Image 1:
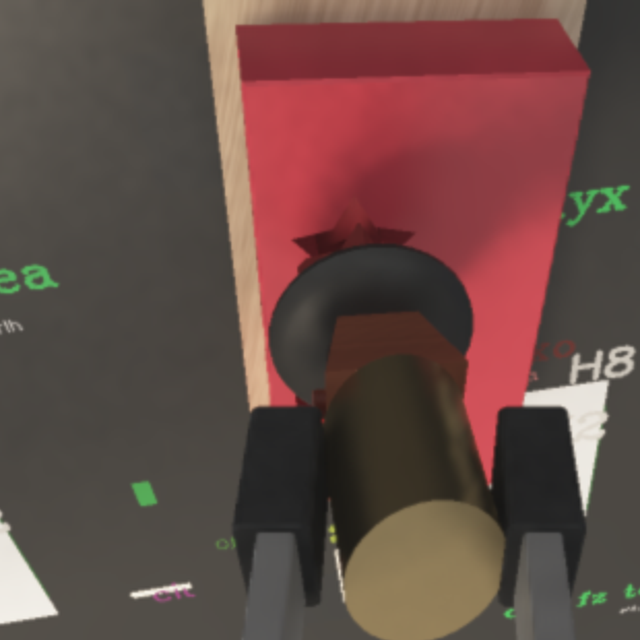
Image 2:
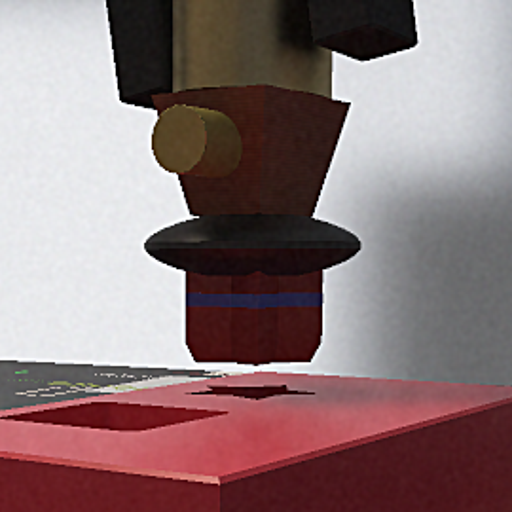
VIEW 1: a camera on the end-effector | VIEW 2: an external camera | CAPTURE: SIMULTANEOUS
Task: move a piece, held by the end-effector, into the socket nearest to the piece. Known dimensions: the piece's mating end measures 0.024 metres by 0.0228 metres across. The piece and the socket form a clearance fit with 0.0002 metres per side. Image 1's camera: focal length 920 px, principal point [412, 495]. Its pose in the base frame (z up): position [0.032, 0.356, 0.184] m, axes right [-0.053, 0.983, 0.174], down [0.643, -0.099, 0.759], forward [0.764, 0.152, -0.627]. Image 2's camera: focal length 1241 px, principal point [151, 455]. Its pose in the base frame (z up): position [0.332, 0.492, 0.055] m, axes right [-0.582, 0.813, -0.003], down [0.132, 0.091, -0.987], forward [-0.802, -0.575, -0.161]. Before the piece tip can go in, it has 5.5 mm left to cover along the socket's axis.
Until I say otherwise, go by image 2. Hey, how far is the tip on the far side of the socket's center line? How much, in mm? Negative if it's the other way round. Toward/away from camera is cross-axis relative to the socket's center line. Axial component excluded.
0.0
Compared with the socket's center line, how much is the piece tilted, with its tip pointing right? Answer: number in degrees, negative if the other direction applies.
0
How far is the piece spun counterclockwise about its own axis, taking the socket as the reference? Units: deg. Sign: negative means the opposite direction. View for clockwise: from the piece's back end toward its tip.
0
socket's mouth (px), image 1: [353, 253]
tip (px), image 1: [357, 269]
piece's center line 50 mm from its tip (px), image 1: [398, 456]
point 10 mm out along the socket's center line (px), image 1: [360, 284]
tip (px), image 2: [251, 360]
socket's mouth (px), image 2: [250, 391]
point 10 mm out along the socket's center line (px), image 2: [251, 335]
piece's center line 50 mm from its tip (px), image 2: [253, 71]
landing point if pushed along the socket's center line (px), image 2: [250, 391]
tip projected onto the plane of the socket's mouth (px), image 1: [353, 253]
